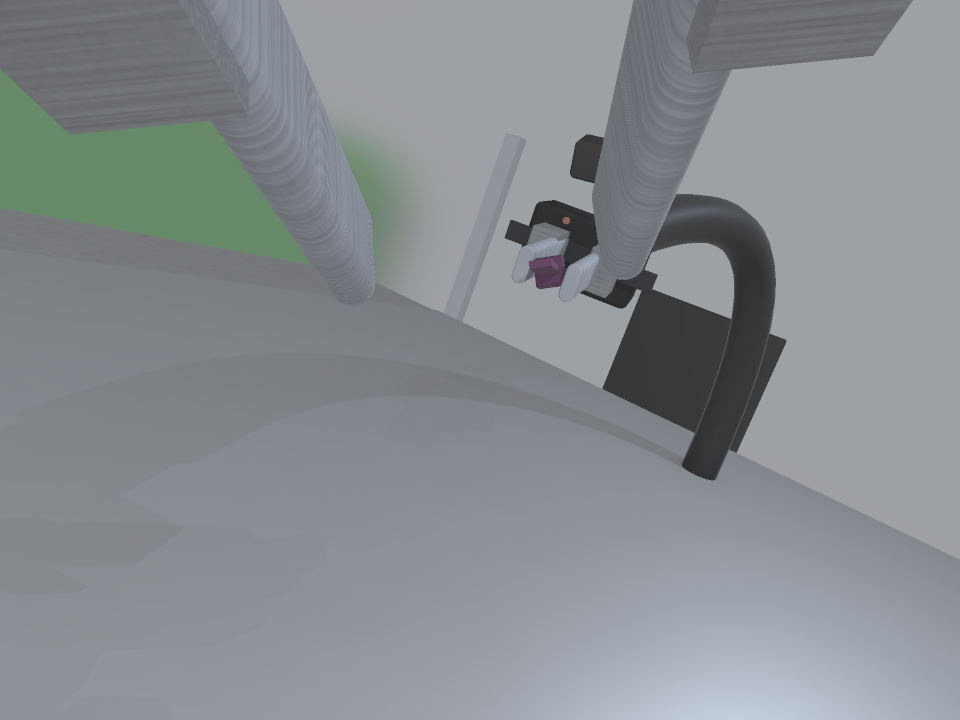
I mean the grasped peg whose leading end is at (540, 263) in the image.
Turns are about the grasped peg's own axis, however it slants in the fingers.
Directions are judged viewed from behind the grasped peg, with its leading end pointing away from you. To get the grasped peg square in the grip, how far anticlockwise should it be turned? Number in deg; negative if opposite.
29
